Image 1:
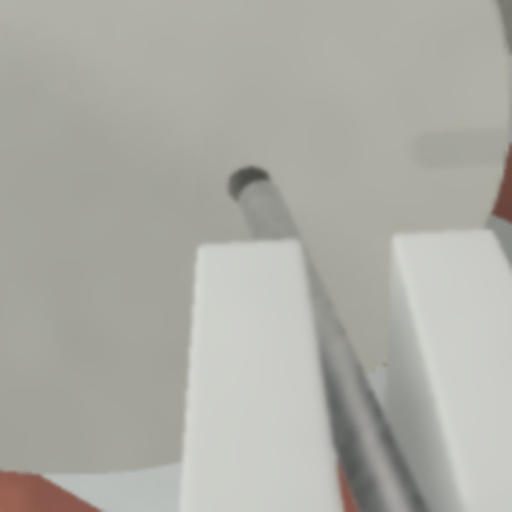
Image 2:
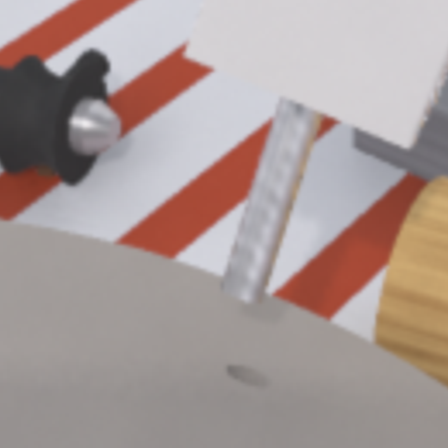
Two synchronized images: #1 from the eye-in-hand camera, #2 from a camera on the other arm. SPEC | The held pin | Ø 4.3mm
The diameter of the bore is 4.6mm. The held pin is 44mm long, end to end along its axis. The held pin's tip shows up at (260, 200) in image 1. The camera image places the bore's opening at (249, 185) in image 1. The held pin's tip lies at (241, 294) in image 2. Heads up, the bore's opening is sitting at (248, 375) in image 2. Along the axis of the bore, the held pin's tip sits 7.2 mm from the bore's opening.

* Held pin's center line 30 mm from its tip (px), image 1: (355, 422)
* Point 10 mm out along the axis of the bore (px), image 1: (262, 247)
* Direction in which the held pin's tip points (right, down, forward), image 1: [-0.21, -0.35, 0.91]
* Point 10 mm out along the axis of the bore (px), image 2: (283, 282)
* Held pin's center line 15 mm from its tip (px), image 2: (289, 144)
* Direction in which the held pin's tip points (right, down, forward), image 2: [-0.30, 0.91, 0.27]
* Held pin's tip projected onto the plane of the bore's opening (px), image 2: (216, 362)
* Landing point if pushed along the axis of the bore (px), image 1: (251, 157)
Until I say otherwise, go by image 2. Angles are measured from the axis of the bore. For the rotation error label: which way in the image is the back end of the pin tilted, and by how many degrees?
Left, 3°
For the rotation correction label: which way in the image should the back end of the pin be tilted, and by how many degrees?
Right, 3°
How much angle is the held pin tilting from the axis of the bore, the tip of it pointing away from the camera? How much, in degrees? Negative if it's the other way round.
-6
